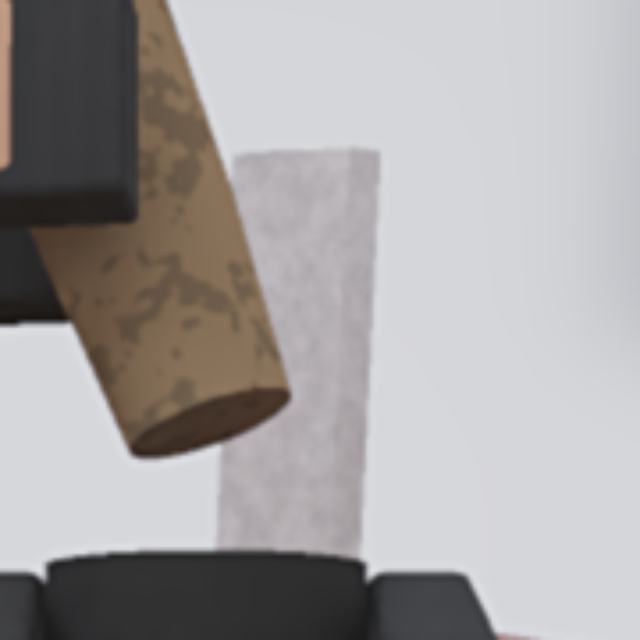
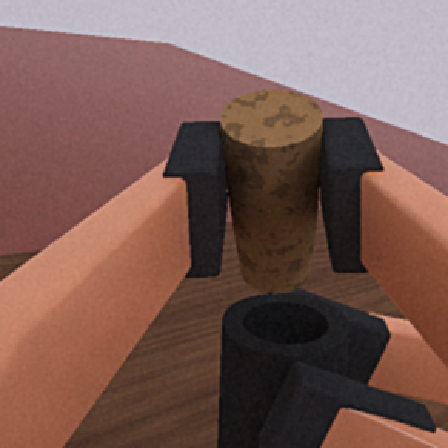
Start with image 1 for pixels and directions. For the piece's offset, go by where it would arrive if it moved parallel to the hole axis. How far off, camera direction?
2.6 mm too far from the camera.
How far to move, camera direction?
2.6 mm toward the camera.
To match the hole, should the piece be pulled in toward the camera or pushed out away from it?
Pulled in
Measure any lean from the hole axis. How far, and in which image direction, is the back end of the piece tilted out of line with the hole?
19° to the left
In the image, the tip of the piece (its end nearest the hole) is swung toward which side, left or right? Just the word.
right
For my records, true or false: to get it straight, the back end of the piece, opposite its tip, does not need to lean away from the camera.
True
